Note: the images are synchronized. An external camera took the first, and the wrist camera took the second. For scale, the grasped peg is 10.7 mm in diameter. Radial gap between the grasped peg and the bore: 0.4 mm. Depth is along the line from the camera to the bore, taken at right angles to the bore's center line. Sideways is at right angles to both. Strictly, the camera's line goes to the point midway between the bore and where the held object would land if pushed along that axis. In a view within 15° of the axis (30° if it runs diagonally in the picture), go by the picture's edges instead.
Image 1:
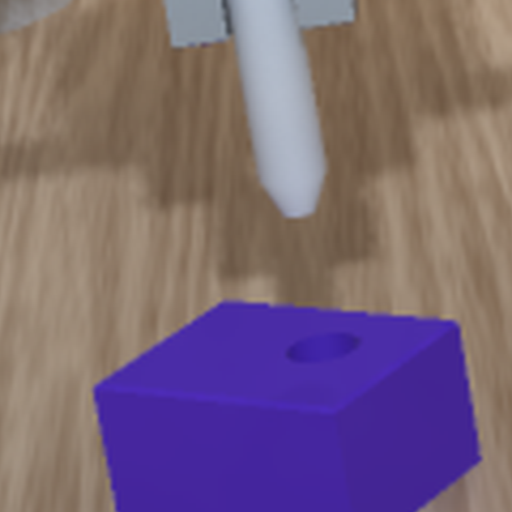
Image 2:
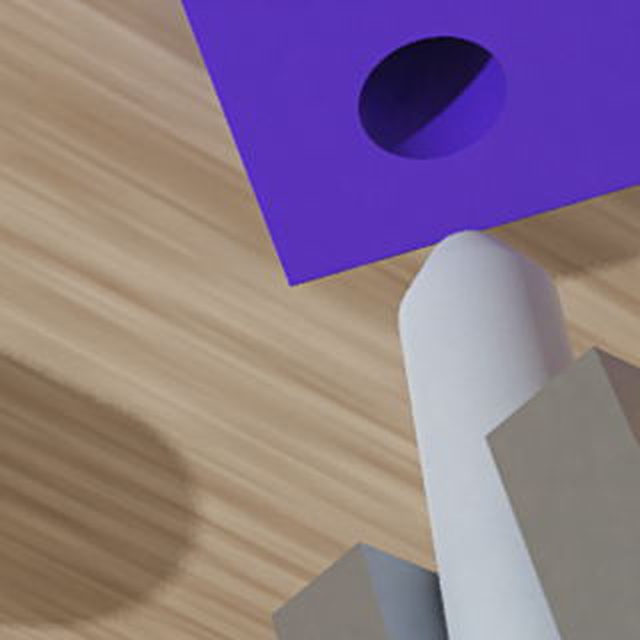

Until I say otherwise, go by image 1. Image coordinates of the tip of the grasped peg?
(299, 211)

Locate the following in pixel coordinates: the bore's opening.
(323, 347)

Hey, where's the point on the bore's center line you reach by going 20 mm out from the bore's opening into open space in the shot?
(302, 228)

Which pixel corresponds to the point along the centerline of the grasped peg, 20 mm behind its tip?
(277, 88)

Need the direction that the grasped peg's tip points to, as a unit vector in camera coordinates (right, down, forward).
[0.13, 0.95, 0.29]

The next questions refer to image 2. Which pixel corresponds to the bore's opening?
(431, 99)

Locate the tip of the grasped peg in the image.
(467, 260)

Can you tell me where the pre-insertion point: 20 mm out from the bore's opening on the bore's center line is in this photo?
(461, 238)

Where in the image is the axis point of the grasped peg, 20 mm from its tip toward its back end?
(503, 434)

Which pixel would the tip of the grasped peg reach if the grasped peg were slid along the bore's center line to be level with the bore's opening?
(433, 100)

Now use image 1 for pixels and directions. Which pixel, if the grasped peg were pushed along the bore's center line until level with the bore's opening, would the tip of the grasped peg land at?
(323, 347)
